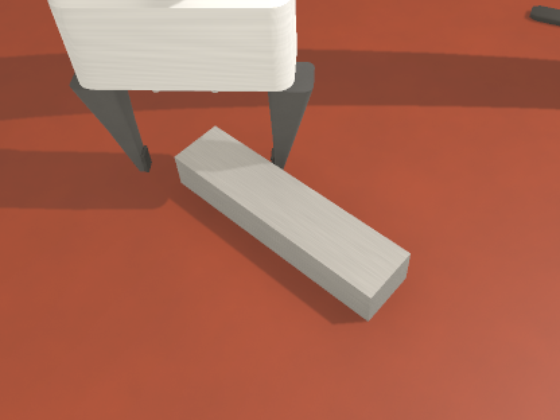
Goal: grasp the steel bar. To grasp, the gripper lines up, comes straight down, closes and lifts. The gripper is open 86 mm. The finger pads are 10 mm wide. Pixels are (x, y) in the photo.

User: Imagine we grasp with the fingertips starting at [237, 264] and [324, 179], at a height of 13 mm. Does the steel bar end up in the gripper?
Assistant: Yes
